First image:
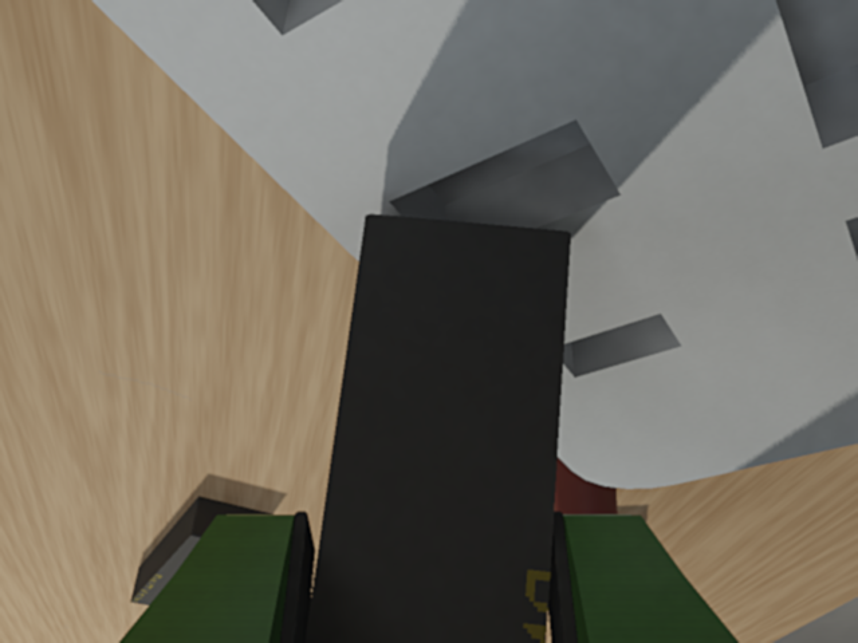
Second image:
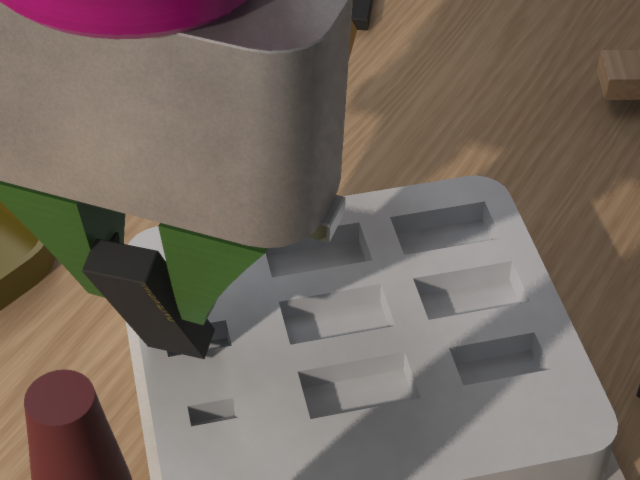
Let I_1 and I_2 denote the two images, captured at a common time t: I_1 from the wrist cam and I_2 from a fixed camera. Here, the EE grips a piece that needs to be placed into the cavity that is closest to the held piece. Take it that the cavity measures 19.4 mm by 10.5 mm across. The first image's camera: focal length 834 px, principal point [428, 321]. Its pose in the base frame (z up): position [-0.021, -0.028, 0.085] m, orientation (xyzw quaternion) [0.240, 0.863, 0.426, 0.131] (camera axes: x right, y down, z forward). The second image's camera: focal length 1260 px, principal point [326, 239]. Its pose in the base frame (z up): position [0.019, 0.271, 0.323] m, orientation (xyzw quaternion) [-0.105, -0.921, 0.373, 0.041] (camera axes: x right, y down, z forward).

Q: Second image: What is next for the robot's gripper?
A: Swing the piece's back end 13.9° to the right and 15.4° away from the viewer, pivoting on its tip. Roll it 31.6° anticlockwise, as seen from its back end. Move the piece 5 mm to the right and 1 mm away from the viewer. Then slide it straight in.
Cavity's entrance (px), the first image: [504, 198]
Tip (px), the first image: [466, 241]
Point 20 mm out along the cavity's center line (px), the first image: [512, 373]
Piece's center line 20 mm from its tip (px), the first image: [446, 446]
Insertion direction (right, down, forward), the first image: [0.02, -0.80, 0.60]
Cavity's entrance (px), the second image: [197, 338]
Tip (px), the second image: [181, 338]
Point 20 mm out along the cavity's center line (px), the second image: [192, 294]
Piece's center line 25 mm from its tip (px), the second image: [155, 306]
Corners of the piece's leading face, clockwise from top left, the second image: [159, 317], [215, 329], [204, 359], [148, 347]
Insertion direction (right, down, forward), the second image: [0.00, 0.70, 0.72]
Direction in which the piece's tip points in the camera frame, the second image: [0.19, 0.44, 0.88]
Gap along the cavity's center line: 2 mm
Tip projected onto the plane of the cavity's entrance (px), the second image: [182, 343]
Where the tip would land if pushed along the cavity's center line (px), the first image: [466, 222]
